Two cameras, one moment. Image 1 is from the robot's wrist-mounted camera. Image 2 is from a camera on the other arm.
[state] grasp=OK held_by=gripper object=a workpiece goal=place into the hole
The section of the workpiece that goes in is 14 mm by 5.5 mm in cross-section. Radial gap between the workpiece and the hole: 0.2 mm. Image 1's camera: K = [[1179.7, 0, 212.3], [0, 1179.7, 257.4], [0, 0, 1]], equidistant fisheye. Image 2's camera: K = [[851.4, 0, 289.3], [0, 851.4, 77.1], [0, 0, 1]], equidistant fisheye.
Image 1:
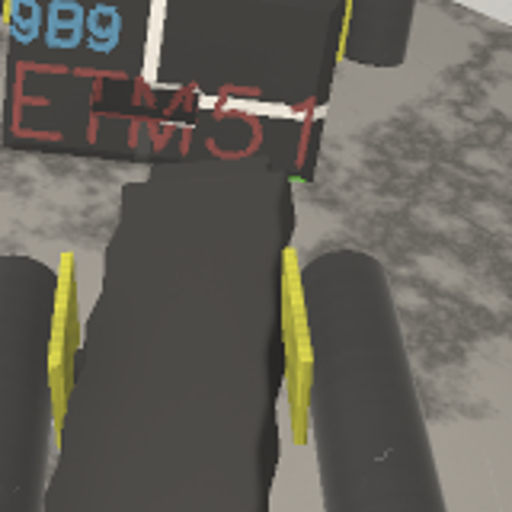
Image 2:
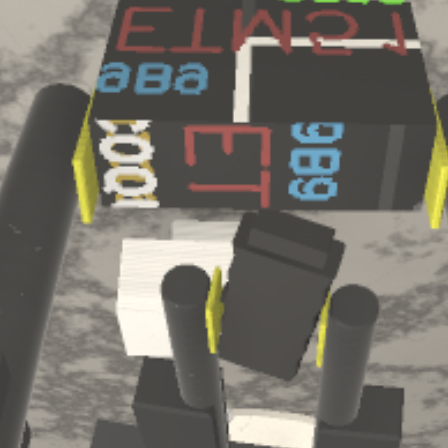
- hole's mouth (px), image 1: (145,101)
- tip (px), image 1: (213,178)
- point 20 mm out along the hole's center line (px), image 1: (142,164)
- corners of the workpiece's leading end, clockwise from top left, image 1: (154,164), (266,155), (271,191), (162,200)
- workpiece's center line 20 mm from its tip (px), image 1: (195,286)
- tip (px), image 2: (293,228)
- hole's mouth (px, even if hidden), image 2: (244,133)
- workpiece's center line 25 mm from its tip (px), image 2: (276,292)
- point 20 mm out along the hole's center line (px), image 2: (245,219)
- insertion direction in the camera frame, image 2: [0.03, -0.78, -0.62]
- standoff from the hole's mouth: 22.0 mm
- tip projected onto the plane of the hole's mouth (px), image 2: (298,135)
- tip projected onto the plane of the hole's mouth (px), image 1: (208,108)
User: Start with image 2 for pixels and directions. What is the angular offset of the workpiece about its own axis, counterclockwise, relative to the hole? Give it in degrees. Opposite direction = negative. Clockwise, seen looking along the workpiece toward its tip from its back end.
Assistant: 17
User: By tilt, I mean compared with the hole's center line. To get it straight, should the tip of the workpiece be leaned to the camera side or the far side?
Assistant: Lean it 10° to the far side.
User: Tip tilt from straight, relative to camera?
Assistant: 10° toward the camera.
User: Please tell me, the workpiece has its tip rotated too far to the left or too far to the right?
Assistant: Too far to the right.
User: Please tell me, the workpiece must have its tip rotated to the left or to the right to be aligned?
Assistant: To the left.
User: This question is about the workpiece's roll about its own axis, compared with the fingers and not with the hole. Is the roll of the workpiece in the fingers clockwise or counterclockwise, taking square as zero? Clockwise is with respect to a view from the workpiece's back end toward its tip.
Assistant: counterclockwise
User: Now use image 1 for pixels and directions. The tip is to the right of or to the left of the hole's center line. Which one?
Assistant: right
